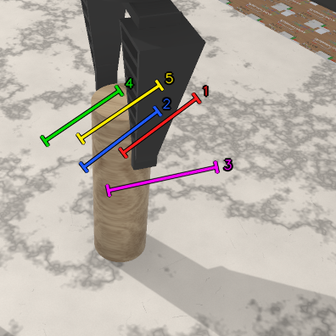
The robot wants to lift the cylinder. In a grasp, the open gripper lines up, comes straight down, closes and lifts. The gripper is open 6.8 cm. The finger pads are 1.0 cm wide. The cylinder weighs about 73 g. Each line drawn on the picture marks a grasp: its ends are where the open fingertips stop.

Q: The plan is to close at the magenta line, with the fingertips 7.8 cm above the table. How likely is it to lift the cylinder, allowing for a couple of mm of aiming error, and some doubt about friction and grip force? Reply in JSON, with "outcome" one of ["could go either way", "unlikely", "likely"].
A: {"outcome": "unlikely"}
